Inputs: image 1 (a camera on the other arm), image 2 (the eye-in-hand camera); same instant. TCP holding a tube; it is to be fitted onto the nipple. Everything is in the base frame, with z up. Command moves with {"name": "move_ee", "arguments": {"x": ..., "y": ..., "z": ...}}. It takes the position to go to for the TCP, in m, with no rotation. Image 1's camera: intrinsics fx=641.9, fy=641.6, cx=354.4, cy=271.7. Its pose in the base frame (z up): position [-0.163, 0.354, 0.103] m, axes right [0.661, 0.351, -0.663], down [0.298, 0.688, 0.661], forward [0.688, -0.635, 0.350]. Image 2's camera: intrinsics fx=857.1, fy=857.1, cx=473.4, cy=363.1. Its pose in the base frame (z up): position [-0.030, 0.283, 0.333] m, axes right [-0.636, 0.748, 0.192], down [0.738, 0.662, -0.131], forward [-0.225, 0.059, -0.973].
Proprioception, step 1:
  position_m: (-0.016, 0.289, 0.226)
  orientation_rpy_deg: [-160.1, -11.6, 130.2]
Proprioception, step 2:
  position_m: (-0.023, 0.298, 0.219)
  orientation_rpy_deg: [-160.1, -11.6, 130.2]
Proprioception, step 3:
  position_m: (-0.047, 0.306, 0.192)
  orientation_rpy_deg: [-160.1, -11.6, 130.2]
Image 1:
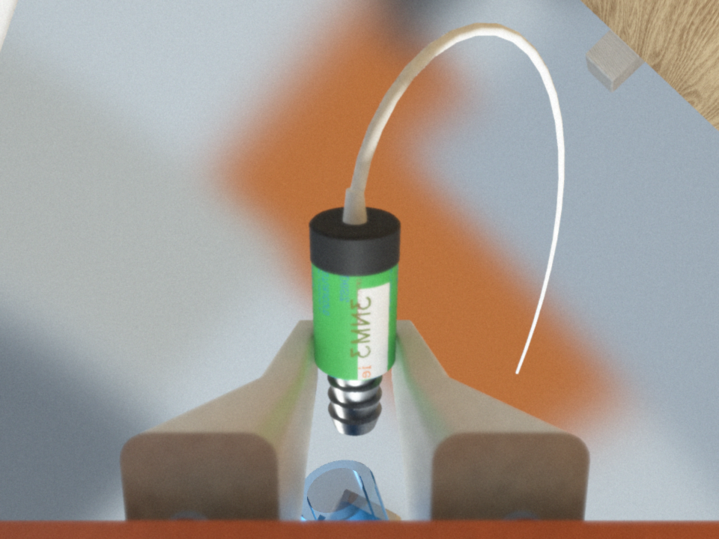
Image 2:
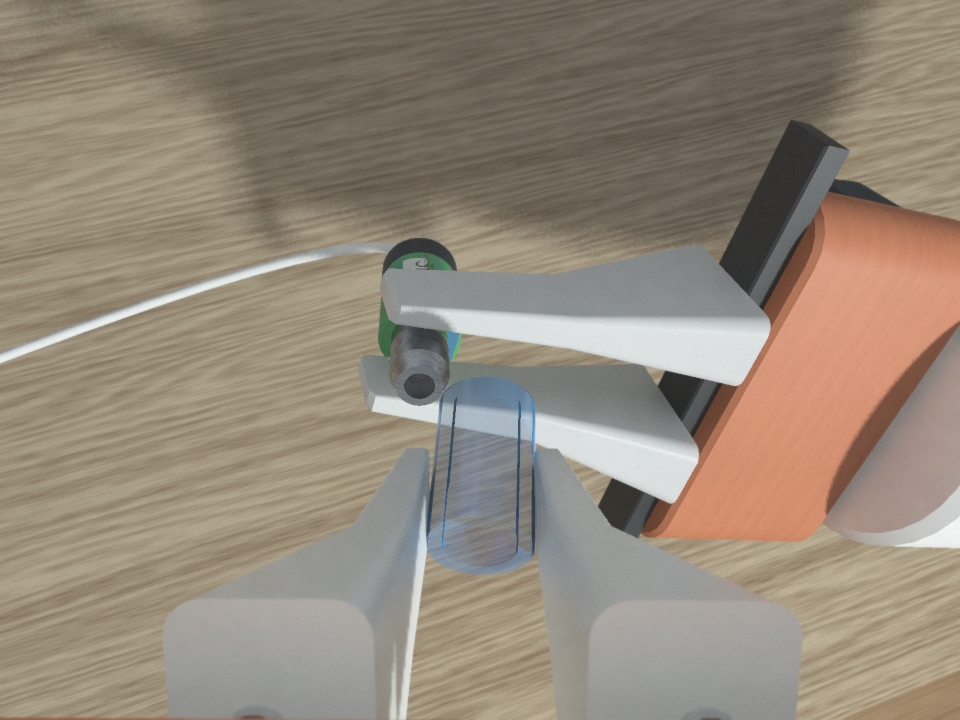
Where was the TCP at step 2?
(-0.023, 0.298, 0.219)
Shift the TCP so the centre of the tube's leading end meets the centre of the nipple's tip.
{"name": "move_ee", "arguments": {"x": -0.043, "y": 0.295, "z": 0.183}}
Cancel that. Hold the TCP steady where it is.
{"name": "move_ee", "arguments": {"x": -0.047, "y": 0.306, "z": 0.192}}
